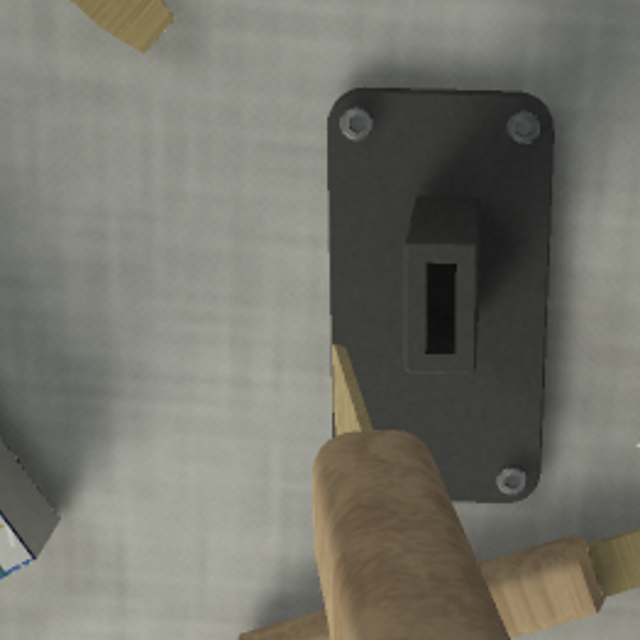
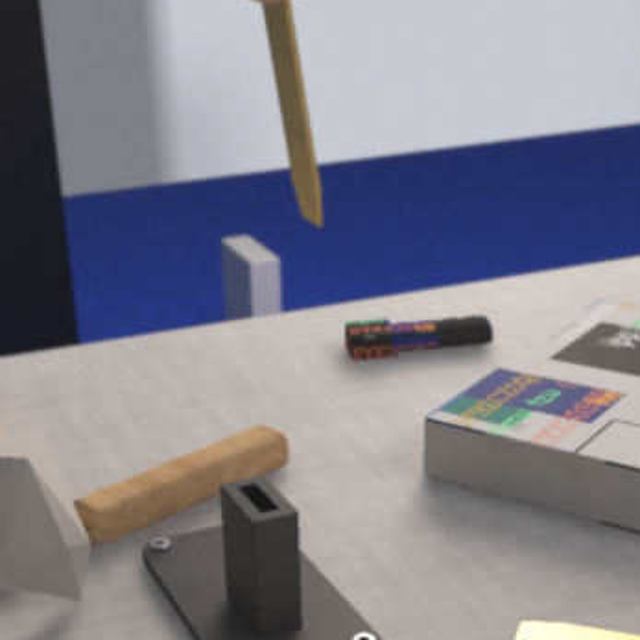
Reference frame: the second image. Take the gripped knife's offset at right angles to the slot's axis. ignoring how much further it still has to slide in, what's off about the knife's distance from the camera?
it's too close
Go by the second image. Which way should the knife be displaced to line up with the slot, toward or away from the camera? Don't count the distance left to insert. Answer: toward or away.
away
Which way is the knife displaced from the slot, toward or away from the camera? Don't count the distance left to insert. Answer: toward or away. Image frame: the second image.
toward
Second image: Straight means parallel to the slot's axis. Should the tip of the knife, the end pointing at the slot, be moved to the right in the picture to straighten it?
No
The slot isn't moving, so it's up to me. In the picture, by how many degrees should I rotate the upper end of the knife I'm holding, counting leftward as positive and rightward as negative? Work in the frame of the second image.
-8°
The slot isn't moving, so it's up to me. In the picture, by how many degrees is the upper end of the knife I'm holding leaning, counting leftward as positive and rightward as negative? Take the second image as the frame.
8°
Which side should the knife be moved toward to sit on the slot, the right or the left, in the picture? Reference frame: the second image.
left
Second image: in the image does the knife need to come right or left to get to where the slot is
left
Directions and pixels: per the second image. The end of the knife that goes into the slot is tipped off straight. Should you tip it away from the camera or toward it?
toward
